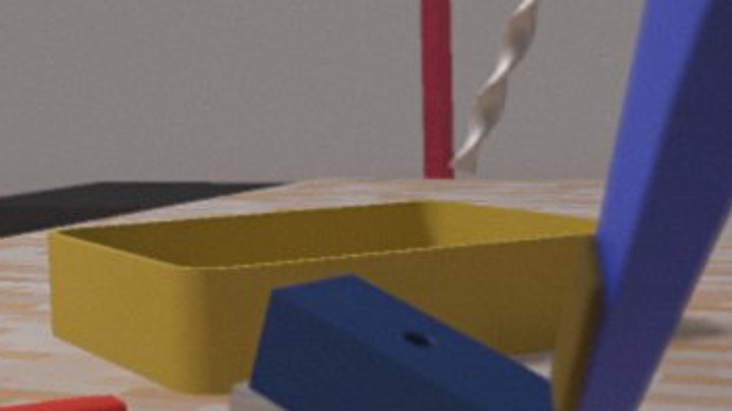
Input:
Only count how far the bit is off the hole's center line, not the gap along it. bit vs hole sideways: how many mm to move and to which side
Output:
0.6 mm, right
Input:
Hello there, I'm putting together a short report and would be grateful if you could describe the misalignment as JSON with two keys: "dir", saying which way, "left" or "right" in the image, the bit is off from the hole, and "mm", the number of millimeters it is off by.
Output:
{"dir": "left", "mm": 0.6}
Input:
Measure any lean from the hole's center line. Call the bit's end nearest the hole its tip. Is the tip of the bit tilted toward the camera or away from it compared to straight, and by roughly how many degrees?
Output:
Toward the camera, 3.2°
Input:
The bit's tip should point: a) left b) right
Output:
b
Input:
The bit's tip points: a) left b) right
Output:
a
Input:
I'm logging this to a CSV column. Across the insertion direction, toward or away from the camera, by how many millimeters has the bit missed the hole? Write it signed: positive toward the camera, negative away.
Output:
8.5
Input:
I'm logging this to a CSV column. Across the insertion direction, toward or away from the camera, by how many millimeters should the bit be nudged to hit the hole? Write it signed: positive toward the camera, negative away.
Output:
-8.5
